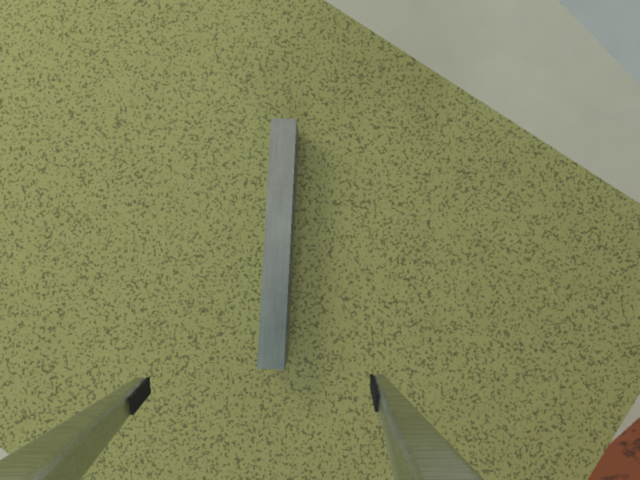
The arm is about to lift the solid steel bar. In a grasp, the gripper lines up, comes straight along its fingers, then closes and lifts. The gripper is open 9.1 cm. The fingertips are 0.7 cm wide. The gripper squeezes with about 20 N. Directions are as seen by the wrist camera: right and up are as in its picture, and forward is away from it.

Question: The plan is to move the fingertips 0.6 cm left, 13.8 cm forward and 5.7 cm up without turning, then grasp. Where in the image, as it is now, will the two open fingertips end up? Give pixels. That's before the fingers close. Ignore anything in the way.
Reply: (220, 243) and (339, 241)

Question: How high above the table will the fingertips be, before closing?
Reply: 1.2 cm

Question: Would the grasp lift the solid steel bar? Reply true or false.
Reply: true

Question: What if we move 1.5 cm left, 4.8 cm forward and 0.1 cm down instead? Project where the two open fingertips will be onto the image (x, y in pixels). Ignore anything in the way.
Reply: (160, 353) and (330, 351)
